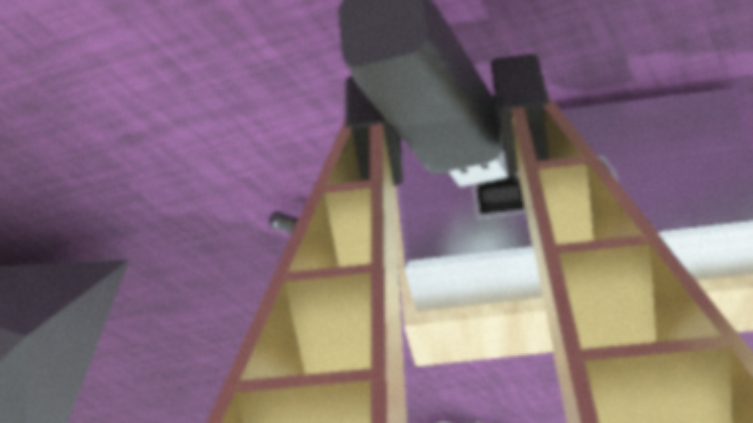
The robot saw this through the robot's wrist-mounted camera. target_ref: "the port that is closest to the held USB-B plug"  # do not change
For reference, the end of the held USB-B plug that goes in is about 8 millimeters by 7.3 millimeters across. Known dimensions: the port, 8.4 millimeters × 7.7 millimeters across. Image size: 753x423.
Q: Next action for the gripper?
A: Swing the held USB-B plug's rear end 13° right and 3° farther from the camera, pivoting on its tip. Move the held USB-B plug 2.8 mm right and 0.8 mm farther from the camera. Then push it straight in.
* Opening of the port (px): (500, 192)
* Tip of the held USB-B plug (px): (481, 161)
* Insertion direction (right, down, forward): [0.18, 0.59, 0.79]
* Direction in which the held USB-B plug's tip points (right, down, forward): [0.40, 0.51, 0.76]
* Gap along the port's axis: 14.0 mm
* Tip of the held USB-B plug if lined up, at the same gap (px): (497, 156)
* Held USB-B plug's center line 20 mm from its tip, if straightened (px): (474, 103)
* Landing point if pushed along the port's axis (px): (485, 197)
